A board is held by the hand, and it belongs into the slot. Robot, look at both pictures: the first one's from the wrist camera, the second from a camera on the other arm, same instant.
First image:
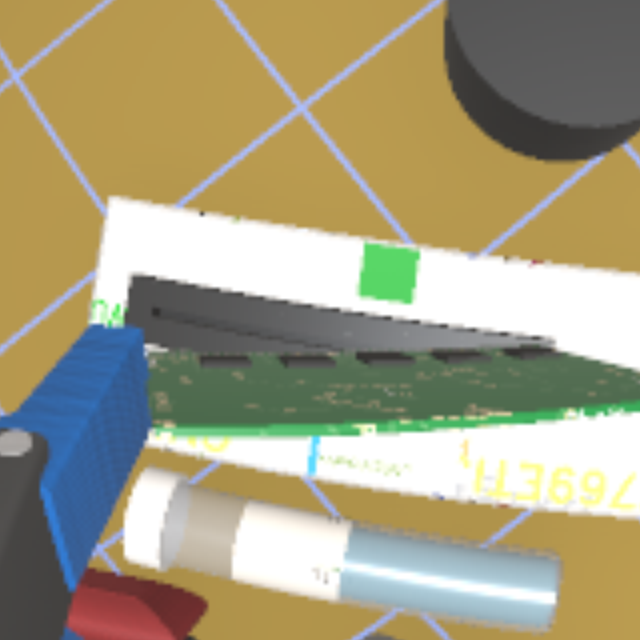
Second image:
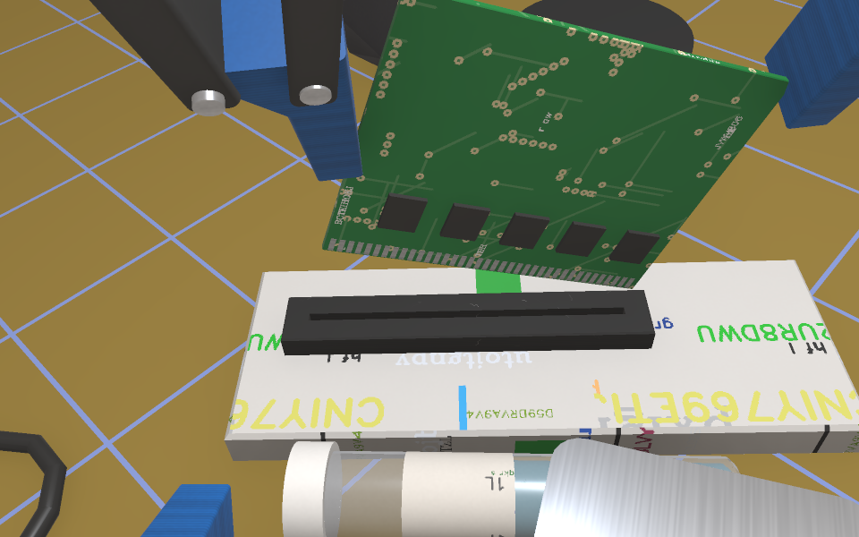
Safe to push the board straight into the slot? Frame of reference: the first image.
Not yet. Swing the board's back end 20° left and 4° toward the top of the picture, pivoting on its leading end. Turn it 8° clockwise, as seen from its back end. Shift the board 5 mm left and 1 mm toward the top of the picture. Then push it straight in.
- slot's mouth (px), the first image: [332, 344]
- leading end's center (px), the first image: [348, 354]
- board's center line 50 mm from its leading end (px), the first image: [438, 404]
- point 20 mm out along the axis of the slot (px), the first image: [319, 350]
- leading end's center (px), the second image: [487, 268]
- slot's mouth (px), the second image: [465, 313]
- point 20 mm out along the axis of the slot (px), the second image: [465, 256]
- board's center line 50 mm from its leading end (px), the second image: [583, 94]
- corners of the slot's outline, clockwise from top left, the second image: [314, 313], [619, 307], [620, 314], [313, 320]
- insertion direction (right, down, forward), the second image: [0.04, 0.70, 0.71]
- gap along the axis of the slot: 16 mm
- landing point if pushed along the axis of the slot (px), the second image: [486, 314]
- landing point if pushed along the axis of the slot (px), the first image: [356, 349]
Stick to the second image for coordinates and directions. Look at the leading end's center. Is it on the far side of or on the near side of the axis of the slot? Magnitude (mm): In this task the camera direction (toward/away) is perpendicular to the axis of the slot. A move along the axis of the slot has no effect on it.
0 mm
